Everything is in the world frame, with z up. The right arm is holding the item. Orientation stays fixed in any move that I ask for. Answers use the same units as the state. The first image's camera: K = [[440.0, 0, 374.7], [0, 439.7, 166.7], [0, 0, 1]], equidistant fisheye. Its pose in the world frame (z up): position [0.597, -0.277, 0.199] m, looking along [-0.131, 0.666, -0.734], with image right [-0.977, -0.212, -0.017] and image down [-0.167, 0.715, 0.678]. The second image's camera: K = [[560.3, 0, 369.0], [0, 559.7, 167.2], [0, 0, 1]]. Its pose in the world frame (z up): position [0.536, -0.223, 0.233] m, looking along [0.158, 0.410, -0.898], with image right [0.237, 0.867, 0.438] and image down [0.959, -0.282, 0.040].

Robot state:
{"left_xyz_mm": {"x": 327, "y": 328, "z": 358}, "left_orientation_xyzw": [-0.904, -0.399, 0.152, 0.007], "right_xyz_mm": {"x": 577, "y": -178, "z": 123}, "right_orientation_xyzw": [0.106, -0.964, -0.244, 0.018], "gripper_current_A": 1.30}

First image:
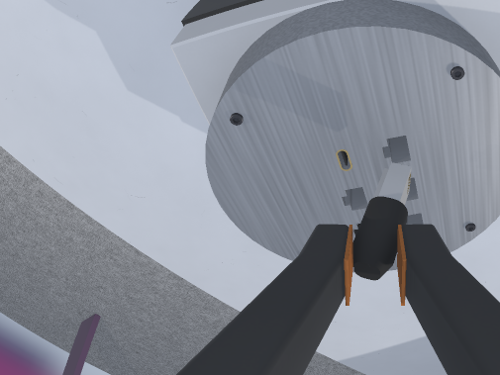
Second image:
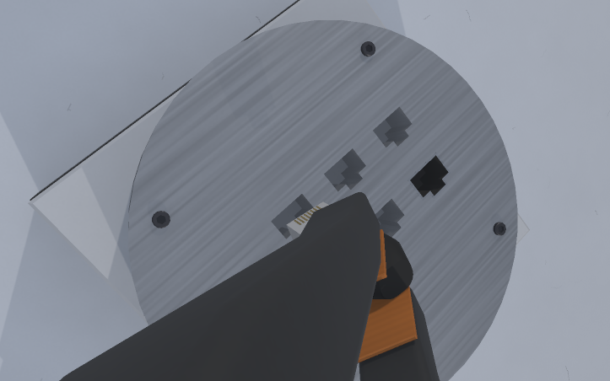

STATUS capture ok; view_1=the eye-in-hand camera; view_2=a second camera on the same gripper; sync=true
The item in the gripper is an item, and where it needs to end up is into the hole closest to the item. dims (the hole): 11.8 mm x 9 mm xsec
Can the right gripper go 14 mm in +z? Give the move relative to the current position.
{"x": 0, "y": 0, "z": 14}

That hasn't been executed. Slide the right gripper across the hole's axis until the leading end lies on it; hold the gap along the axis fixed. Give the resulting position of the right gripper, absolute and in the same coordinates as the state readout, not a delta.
{"x": 576, "y": -178, "z": 123}
